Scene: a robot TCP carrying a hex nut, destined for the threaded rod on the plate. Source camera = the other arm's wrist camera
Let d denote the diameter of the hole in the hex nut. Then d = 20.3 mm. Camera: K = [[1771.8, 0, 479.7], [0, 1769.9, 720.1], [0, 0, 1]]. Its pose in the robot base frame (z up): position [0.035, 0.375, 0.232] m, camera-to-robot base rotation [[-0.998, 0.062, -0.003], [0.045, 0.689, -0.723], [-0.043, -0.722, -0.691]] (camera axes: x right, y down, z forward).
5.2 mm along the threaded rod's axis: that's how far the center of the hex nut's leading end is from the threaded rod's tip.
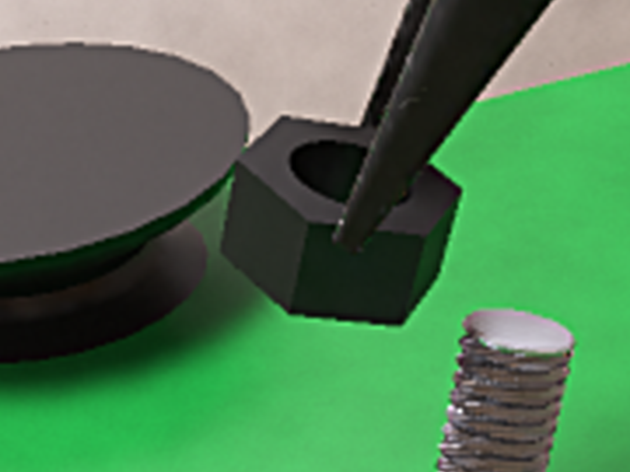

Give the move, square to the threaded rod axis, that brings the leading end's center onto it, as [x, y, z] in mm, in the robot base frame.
[-32.1, 0.3, -7.9]
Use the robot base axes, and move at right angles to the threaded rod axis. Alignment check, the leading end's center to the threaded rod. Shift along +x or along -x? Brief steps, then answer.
Move right ≈ 32.8 mm, along [-0.97, 0.11, -0.22]
Move to the far side ≈ 3.5 mm, along [-0.06, -0.97, -0.23]
x: 32.8 × -0.97 + 3.5 × -0.06 = -32.0 mm
Answer: -x
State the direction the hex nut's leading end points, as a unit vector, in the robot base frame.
[0.30, -0.03, -0.95]
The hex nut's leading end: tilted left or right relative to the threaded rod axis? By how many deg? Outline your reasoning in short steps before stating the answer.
Leading end at (330, 266)
10 mm back along its center line: (343, 213)
If it were straight, that would be at (339, 206)
The difference has a component of 5.2 px right
At about 6.26 px/mm, that's 5.2 / 6.26 = 0.8 mm
Its back end leans asin(0.8 / 10) = 5° that way, so its leading end points left
Answer: left, 5°
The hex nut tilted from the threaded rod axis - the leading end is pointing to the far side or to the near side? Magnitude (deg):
far side, 13°
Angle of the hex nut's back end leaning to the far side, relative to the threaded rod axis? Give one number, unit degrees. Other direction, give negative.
-13
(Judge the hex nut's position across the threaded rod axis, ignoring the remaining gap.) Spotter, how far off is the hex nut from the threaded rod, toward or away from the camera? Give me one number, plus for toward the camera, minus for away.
+3.5 mm
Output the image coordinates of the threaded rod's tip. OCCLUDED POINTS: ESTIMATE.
(520, 328)
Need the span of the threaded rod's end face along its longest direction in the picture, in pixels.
107 px
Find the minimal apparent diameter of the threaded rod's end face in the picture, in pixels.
34 px
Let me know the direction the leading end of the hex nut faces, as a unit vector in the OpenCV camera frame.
[-0.26, 0.69, 0.68]
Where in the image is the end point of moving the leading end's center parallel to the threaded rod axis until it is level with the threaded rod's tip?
(326, 297)
